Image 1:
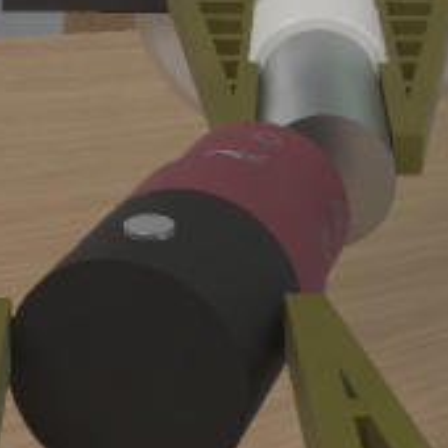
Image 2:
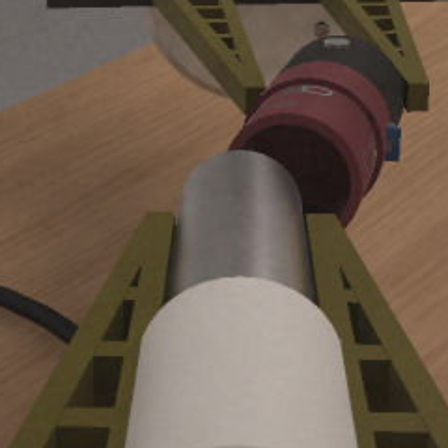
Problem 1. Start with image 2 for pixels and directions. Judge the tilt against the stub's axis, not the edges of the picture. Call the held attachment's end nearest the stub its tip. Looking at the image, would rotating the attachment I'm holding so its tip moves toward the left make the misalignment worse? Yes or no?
Yes
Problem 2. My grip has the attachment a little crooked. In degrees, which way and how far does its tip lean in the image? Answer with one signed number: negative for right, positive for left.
14°
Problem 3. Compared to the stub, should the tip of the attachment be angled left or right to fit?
Right.
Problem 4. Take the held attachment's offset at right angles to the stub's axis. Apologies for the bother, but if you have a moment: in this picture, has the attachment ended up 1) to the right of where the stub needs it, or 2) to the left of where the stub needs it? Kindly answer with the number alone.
1
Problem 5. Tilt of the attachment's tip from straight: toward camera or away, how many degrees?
Toward, 2°
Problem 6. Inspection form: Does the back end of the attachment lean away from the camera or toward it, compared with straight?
The back end leans 2° away from the camera.
